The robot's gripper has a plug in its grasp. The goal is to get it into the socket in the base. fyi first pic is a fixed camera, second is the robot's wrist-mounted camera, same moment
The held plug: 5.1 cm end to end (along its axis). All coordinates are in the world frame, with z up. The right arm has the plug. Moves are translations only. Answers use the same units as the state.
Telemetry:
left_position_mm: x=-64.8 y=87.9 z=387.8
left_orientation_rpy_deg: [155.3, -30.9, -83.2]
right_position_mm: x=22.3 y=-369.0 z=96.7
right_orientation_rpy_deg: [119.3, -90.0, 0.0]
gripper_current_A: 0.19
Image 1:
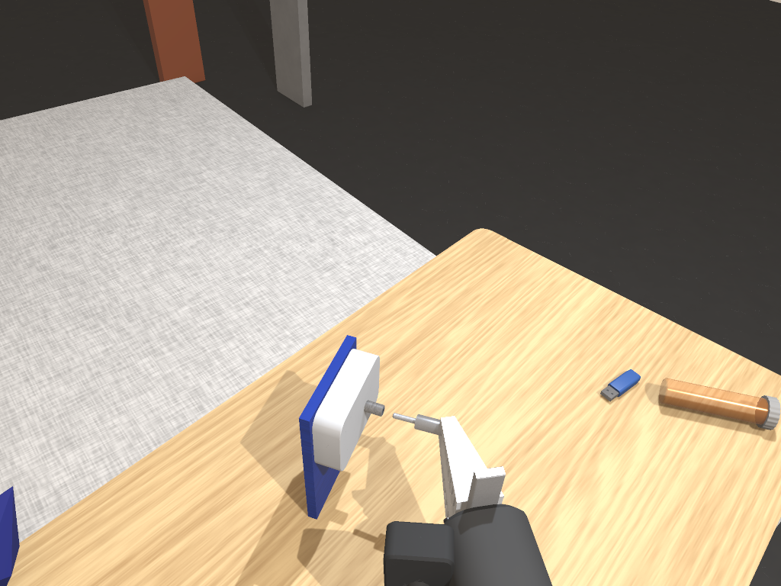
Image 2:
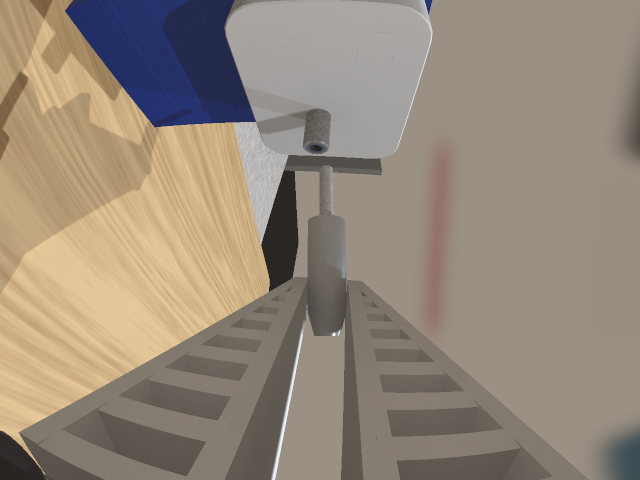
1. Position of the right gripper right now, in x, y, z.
x=22.3 y=-369.0 z=96.7

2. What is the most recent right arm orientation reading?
[119.3, -90.0, 0.0]
